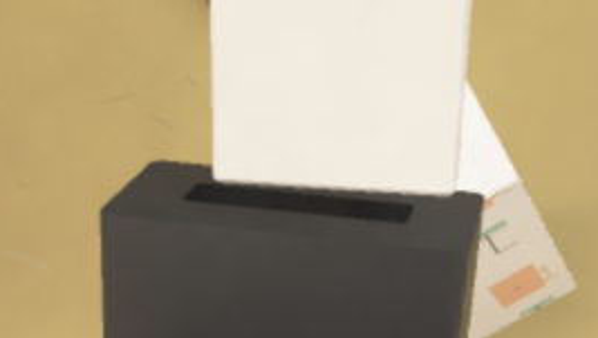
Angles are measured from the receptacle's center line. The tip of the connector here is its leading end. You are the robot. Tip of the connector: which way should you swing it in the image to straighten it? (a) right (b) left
b
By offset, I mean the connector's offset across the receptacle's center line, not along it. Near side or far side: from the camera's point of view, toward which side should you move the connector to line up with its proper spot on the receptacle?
Far side
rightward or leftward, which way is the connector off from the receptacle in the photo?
rightward
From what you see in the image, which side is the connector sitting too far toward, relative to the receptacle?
The right
